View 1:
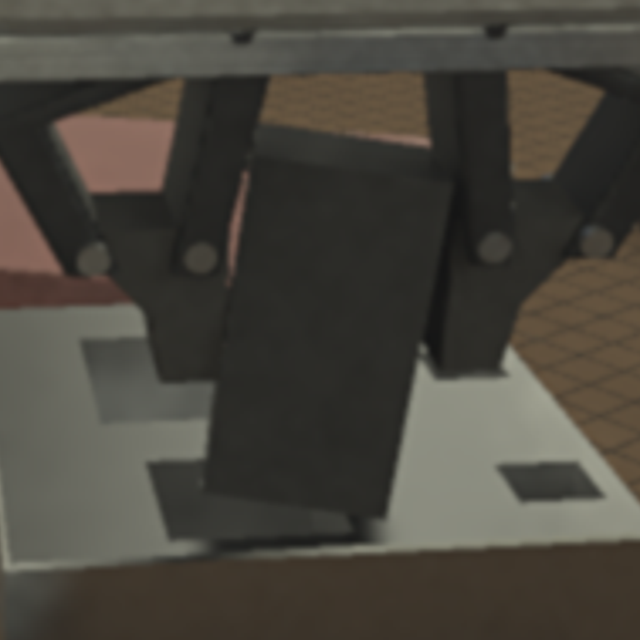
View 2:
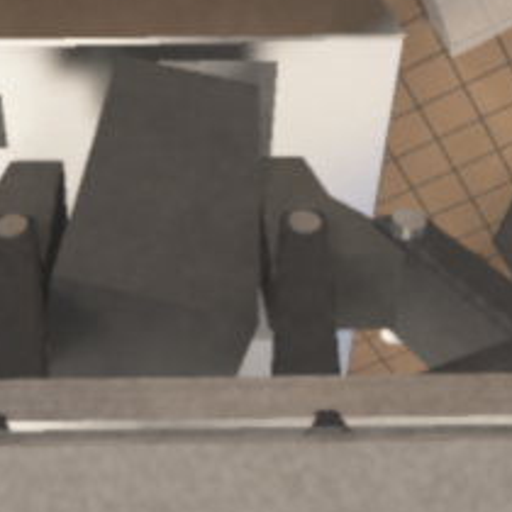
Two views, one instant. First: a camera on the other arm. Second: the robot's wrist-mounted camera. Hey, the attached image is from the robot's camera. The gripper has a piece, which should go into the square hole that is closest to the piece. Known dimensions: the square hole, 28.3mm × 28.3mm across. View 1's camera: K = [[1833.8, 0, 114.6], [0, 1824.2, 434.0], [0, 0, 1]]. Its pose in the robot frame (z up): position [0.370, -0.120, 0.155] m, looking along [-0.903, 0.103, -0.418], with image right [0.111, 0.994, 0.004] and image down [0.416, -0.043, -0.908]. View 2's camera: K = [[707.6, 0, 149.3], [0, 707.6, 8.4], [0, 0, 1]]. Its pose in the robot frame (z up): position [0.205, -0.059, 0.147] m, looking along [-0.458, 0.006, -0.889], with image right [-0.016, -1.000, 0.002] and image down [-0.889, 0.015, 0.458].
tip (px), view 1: x=292, y=473
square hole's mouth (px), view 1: x=245, y=495
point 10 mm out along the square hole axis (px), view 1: x=247, y=438
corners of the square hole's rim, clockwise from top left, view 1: x=144, y=461, x=314, y=453, x=353, y=532, x=168, y=541
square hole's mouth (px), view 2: x=206, y=118
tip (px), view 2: x=174, y=123
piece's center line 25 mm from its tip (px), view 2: x=160, y=217
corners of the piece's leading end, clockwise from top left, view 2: x=117, y=53, x=259, y=85, x=226, y=186, x=98, y=158
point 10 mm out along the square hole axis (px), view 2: x=210, y=149
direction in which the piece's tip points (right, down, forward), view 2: [0.13, -0.51, 0.85]
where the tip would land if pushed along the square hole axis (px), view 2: x=173, y=110
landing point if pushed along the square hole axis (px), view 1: x=291, y=500
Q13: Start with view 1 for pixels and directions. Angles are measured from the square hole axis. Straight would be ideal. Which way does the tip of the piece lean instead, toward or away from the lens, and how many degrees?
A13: Toward the lens, 5.2°
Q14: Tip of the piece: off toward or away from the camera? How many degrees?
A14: Toward, 5.2°
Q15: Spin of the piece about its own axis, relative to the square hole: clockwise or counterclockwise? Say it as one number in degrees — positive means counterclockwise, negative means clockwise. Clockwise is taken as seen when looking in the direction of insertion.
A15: -11.1
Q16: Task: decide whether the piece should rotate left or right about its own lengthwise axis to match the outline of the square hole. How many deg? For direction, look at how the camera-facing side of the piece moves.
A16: 11.1° right
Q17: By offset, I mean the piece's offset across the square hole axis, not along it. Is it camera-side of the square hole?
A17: Yes.
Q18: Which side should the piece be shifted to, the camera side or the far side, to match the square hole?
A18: The far side, 0.9 mm.
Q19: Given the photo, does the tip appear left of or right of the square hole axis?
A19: right
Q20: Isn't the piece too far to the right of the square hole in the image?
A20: Yes
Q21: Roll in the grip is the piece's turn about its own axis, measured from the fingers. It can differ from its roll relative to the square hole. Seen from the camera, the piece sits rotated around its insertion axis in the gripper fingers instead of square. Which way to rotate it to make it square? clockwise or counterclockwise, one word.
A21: counterclockwise
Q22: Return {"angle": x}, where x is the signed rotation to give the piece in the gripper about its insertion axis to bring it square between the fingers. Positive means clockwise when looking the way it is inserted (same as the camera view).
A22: {"angle": -10.9}
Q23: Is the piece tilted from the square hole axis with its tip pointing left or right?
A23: left
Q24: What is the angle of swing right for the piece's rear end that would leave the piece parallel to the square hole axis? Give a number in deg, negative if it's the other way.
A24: -6.7
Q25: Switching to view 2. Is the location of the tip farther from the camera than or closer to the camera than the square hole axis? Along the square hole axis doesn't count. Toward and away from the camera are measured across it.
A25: closer
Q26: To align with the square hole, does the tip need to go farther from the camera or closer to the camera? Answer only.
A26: farther
